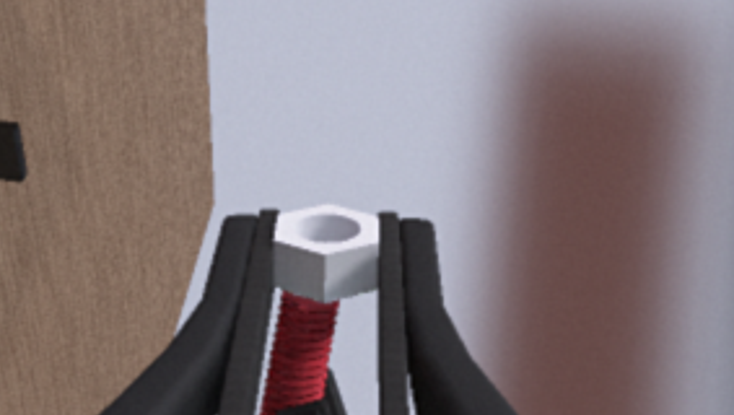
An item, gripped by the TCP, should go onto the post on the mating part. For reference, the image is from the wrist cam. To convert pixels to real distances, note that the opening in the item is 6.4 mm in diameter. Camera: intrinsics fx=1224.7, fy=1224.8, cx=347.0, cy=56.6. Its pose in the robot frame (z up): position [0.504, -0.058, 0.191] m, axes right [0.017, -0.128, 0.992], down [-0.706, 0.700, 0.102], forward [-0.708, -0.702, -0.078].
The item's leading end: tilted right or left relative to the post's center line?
right
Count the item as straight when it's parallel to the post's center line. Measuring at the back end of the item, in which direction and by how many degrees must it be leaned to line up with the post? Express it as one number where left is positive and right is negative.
-9°
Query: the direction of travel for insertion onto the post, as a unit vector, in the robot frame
[-0.81, 0.58, -0.09]
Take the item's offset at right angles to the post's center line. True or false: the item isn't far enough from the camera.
True
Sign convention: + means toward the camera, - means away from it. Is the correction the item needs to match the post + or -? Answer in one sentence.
The correction is -.
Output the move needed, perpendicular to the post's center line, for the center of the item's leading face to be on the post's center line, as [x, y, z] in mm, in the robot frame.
[-0.9, -1.4, -1.2]
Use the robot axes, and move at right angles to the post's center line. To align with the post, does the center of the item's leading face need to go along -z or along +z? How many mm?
-z, 1 mm
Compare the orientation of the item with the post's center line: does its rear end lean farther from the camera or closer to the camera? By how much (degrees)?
closer, 8°
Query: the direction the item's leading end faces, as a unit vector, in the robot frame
[-0.88, 0.46, 0.06]
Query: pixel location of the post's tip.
(311, 295)
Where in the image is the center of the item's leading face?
(326, 277)
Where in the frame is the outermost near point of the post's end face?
(308, 306)
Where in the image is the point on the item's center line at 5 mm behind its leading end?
(327, 229)
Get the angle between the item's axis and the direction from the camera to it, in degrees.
63°
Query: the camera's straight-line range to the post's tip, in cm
12.1 cm
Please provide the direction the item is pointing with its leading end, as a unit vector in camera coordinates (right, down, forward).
[-0.02, 0.96, 0.29]
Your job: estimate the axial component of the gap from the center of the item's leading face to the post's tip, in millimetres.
3 mm
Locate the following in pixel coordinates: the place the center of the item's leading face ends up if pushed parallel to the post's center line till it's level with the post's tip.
(321, 304)
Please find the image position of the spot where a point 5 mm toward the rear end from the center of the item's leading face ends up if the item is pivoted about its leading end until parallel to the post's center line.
(335, 227)
